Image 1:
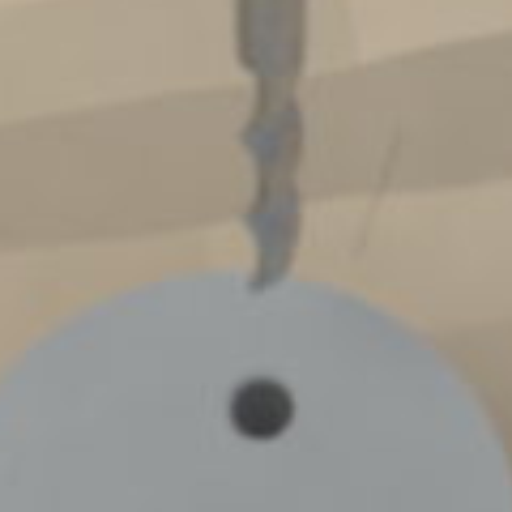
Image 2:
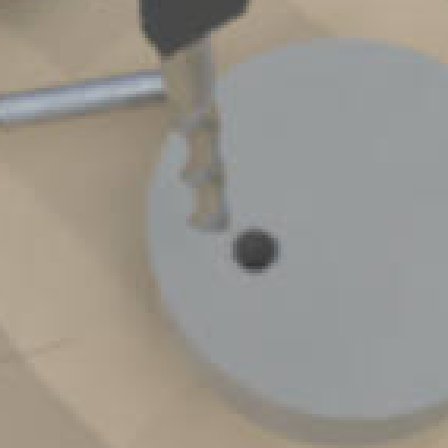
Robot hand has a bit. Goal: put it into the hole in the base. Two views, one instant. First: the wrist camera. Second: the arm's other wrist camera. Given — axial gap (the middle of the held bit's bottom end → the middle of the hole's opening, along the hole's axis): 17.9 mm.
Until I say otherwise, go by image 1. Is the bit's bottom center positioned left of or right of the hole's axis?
Right

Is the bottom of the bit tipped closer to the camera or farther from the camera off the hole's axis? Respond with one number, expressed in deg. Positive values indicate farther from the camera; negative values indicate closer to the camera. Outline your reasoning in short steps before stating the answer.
Bottom at (270, 271)
30 mm back along its center line: (270, 117)
If it were straight, that would be at (246, 117)
The difference has a component of 3.5 px closer to the camera
At about 9.65 px/mm, that's 3.5 / 9.65 = 0.4 mm
Its top leans asin(0.4 / 30) = 1° that way, so its bottom points farther from the camera
=> 1

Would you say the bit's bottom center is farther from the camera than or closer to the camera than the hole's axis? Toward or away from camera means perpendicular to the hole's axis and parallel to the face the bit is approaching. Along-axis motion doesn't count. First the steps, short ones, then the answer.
Image 1: bottom at (270, 271), hole at (262, 406)
Image 2: bottom at (209, 223), hole at (255, 248)
Let g be the gap along the axis, d the offset away from image 1's camera, and s the offset to the right in image 1
s ≈ 3.1 mm
In image 1 it looks 12.9 mm out along the axis: 0.4 g + 0.92 d - 0.02 s = 12.9
In image 2 it looks 3.2 mm out along the axis: 0.32 g - 0.7 d + 0.64 s = 3.2
Solving: g = 17.7 mm, d = 6.4 mm
=> Farther
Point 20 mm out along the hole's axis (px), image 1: (247, 324)
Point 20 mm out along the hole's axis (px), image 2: (256, 202)
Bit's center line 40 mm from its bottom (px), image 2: (190, 89)
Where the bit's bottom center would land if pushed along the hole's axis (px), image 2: (210, 263)
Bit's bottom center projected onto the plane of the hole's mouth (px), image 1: (281, 347)

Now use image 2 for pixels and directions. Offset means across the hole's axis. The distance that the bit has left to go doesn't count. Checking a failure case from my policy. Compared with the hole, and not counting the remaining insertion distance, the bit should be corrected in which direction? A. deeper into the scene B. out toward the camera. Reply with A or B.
A

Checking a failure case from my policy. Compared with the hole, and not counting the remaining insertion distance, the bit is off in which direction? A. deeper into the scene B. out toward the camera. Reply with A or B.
B

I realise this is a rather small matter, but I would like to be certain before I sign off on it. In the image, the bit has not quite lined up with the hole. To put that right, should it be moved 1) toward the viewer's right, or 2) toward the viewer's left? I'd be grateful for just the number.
1

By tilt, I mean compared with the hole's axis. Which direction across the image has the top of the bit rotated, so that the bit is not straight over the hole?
Left

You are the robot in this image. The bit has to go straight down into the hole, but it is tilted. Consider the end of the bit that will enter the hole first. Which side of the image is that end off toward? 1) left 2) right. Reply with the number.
2
